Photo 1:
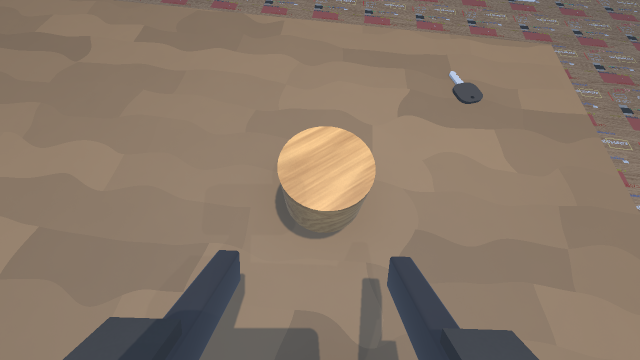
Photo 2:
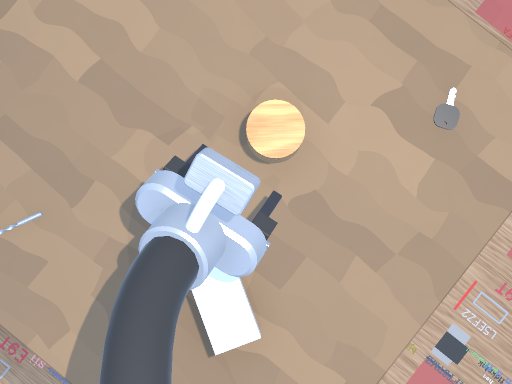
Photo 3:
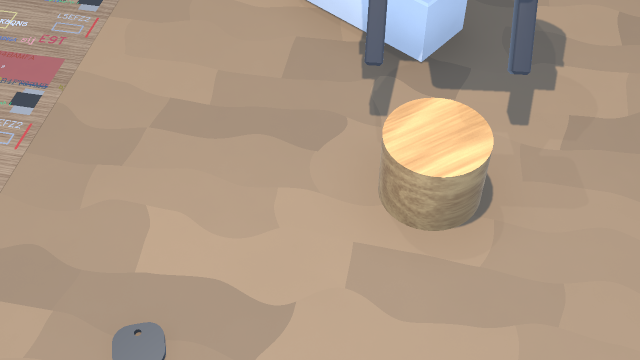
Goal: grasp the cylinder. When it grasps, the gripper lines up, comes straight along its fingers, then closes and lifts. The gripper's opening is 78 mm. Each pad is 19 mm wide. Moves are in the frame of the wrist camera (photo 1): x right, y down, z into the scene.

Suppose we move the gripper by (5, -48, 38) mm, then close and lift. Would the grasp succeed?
Yes.

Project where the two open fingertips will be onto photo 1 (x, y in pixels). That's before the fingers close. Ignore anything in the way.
(265, 175) and (378, 179)

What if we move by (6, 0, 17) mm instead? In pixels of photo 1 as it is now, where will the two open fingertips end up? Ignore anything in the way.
(260, 254) and (388, 259)

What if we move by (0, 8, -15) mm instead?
(230, 293) and (396, 299)

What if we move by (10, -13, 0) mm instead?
(259, 240) and (405, 245)
